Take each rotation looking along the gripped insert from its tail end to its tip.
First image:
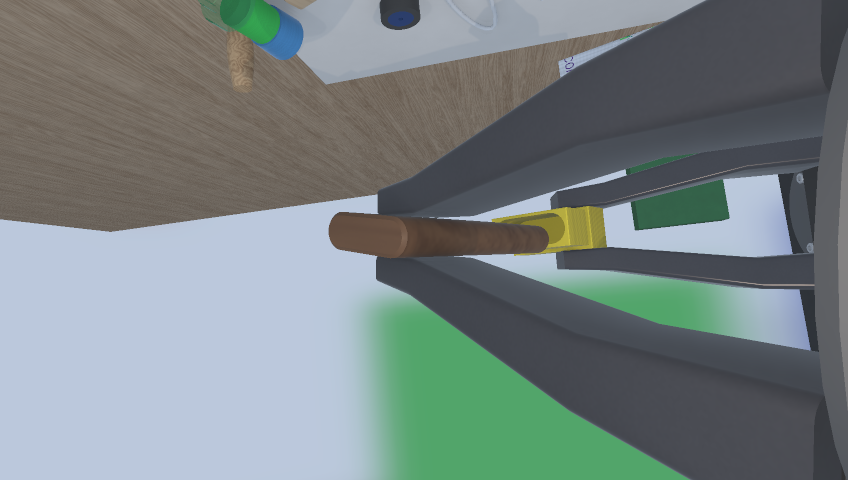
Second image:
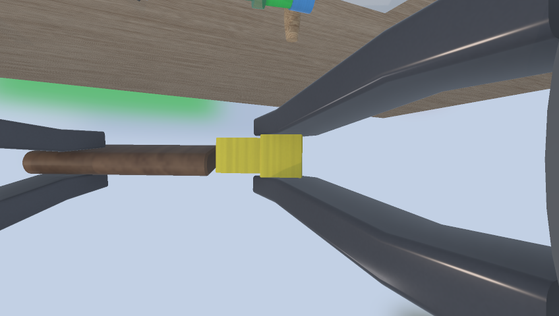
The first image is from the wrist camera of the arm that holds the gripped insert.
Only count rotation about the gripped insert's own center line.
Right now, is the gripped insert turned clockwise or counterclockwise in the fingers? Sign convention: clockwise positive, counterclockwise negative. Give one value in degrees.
4.4

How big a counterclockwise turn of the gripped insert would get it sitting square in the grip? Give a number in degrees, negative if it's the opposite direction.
4.4
